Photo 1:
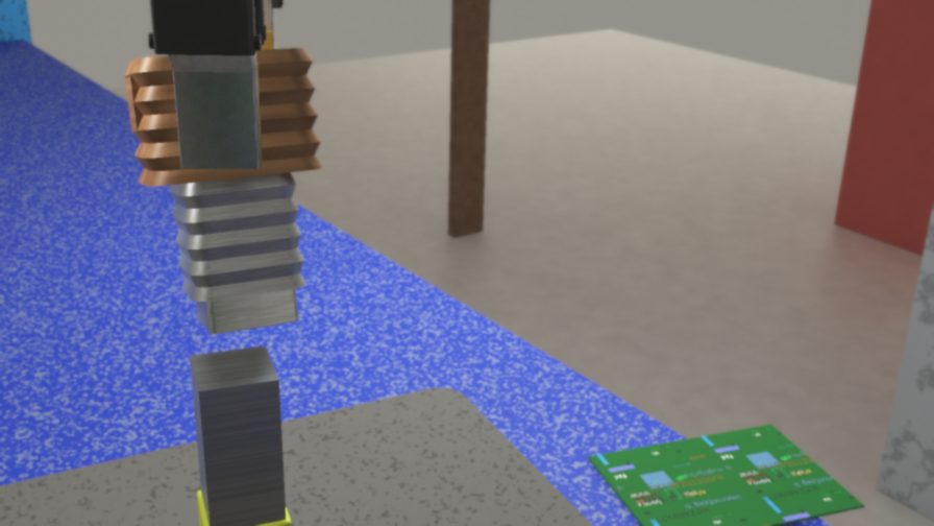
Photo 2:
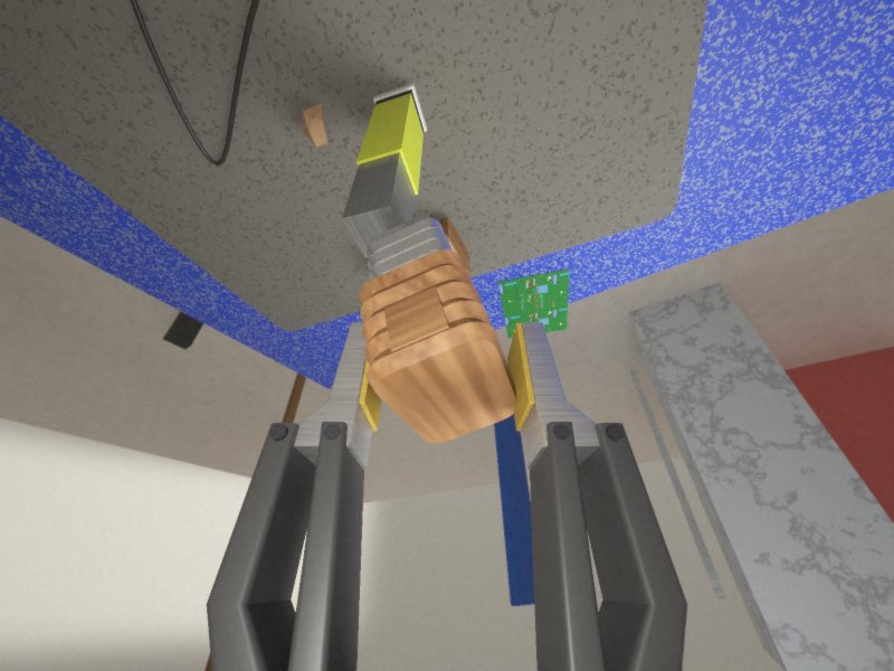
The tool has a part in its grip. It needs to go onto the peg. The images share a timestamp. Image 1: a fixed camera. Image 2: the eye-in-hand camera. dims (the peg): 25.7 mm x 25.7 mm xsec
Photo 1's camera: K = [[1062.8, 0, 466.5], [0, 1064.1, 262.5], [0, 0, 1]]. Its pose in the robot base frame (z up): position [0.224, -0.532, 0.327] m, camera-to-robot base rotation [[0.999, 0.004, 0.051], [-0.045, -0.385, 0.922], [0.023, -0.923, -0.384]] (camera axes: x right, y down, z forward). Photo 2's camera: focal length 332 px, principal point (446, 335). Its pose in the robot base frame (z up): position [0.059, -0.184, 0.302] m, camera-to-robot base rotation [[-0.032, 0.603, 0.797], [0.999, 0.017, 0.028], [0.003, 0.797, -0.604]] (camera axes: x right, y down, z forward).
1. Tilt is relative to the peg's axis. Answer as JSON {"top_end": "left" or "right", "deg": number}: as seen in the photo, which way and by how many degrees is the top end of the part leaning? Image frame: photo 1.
{"top_end": "left", "deg": 3}

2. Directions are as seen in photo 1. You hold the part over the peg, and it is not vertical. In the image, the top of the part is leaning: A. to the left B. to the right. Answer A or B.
A

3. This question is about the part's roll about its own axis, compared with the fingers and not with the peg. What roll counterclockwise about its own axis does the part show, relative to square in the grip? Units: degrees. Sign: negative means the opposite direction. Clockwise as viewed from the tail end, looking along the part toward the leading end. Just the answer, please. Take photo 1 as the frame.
19

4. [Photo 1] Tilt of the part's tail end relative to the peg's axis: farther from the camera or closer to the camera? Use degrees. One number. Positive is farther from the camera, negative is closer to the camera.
14

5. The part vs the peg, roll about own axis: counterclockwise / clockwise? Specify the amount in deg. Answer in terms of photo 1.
3° counterclockwise

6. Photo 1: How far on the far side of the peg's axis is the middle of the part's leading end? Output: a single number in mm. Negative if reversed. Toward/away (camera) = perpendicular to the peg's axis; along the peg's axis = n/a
17.3

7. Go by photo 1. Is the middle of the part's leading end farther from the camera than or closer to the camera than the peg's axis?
Farther

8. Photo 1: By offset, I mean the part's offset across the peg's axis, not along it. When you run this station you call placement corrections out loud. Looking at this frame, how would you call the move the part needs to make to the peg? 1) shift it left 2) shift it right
1

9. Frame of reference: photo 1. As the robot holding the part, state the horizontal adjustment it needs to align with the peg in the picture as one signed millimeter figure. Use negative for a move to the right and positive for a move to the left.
+5.6 mm

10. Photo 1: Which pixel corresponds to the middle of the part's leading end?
(247, 320)

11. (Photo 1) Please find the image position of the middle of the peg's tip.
(233, 367)

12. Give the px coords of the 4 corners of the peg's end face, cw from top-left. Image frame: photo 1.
(189, 355), (265, 345), (279, 379), (198, 391)

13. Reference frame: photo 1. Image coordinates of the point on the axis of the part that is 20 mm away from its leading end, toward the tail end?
(240, 263)

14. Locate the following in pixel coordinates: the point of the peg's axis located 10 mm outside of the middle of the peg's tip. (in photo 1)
(231, 340)

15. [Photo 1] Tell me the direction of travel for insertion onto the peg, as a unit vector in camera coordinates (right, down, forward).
[-0.02, 0.92, 0.38]

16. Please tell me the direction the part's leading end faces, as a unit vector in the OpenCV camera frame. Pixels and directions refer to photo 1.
[0.08, 0.98, 0.17]

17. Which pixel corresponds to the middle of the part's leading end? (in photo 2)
(411, 249)

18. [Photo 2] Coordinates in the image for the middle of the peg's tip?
(376, 233)

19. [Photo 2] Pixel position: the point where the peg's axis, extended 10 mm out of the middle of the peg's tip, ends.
(374, 246)

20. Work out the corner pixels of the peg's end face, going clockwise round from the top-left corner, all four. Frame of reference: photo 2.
(341, 218), (390, 205), (409, 248), (365, 258)

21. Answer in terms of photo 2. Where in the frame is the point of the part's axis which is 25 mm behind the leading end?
(420, 279)

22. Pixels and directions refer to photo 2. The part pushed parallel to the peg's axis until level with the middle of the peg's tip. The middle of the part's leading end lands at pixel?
(412, 238)

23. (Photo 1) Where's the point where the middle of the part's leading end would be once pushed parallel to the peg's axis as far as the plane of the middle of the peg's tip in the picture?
(248, 342)

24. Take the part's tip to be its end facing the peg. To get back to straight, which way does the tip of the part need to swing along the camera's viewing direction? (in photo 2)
Toward the camera

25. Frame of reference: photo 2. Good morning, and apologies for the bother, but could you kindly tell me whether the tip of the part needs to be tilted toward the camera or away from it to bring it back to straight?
Toward

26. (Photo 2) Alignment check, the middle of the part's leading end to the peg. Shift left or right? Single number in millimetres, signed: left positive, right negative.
18.1

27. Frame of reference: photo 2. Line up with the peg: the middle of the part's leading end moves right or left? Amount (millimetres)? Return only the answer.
18.1 mm left
